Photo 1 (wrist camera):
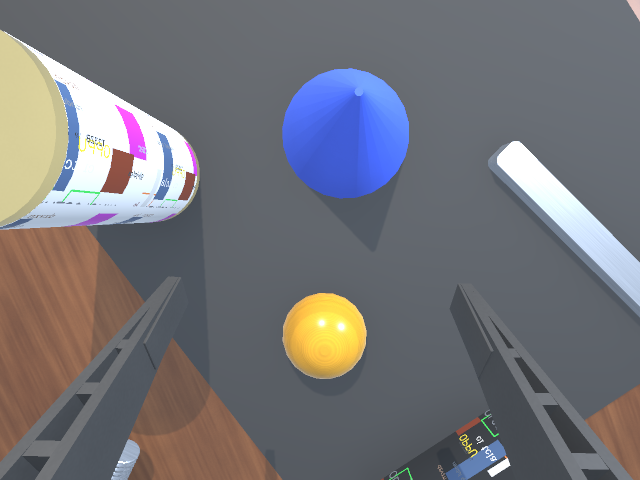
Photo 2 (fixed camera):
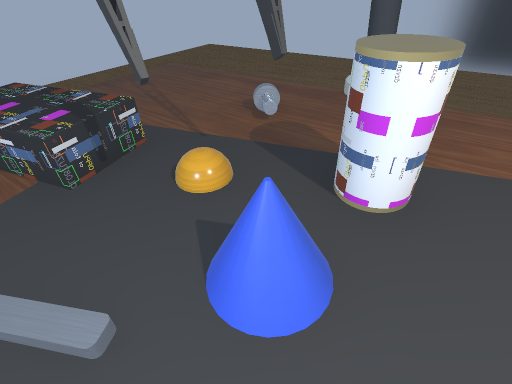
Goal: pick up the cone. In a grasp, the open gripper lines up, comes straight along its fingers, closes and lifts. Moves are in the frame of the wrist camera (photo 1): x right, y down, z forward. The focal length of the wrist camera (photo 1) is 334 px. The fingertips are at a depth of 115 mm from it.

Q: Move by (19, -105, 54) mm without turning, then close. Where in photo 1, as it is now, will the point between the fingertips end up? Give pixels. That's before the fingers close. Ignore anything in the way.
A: (356, 67)

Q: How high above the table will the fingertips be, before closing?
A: 52 mm

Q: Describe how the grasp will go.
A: It slips out as the fingers close.

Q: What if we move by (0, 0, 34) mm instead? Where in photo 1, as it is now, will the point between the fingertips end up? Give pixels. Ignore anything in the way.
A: (319, 281)

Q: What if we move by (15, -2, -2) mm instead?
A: (362, 289)

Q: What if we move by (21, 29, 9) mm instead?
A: (377, 368)

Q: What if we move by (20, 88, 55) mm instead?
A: (359, 448)

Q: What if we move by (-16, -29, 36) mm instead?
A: (284, 215)

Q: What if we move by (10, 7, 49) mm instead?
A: (338, 291)

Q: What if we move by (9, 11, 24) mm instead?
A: (340, 310)

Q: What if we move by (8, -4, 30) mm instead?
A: (337, 272)
